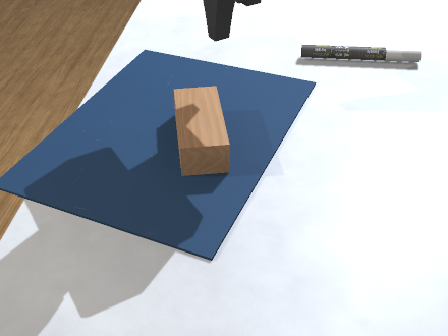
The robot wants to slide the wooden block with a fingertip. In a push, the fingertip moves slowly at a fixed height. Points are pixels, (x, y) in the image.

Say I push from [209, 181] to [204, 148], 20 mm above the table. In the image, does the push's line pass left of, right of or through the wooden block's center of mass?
Through it

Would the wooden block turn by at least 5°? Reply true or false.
false
